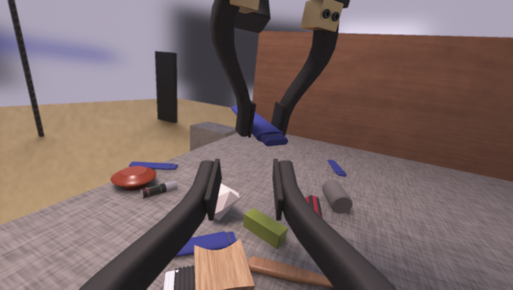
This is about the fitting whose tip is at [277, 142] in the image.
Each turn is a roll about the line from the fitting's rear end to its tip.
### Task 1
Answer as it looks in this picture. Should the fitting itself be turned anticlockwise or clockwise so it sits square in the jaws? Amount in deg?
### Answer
3 degrees clockwise
